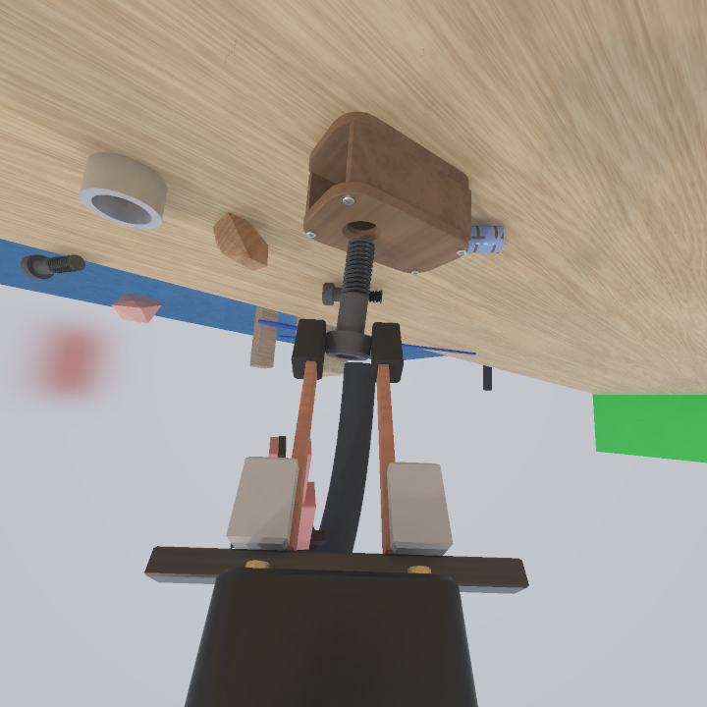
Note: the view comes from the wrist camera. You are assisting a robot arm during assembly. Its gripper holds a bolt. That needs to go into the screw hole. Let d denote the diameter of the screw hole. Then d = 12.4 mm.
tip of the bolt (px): [361, 244]
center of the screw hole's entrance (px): [361, 232]
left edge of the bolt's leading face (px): [348, 242]
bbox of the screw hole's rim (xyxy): [346, 223, 376, 239]
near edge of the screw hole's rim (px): [362, 223]
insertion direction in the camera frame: [0.06, -0.98, 0.18]
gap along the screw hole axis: 3.2 mm
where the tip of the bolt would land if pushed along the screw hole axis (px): [362, 237]

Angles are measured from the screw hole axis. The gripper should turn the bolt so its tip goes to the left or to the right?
So the tip goes to the left.

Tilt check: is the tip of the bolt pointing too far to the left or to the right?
right

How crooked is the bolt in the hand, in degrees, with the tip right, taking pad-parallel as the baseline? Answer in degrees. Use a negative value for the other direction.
5

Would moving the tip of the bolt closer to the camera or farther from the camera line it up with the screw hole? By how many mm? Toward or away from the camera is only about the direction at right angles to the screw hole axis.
closer, 4.5 mm

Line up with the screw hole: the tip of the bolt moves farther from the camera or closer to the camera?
closer
